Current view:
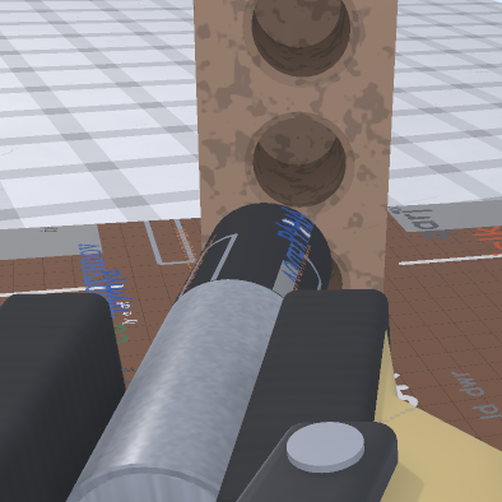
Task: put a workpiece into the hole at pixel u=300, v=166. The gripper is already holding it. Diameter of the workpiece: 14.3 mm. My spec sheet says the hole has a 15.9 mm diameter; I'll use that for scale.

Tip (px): [270, 260]
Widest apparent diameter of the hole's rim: 94 px
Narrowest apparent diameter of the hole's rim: 89 px
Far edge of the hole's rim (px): [302, 210]
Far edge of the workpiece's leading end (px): [273, 315]
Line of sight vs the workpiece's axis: 26°
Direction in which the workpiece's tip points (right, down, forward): [0.02, -0.47, 0.88]
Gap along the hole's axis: 59.6 mm
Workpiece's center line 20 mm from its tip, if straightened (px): [270, 339]
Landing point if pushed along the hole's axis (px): [269, 122]
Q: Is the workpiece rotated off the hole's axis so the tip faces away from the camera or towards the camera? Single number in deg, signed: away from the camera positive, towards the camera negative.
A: -1
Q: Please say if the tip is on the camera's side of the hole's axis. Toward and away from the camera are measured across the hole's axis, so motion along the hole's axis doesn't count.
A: Yes
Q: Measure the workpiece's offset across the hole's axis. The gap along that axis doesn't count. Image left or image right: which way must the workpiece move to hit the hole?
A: Image right
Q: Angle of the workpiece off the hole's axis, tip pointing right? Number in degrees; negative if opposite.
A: 9
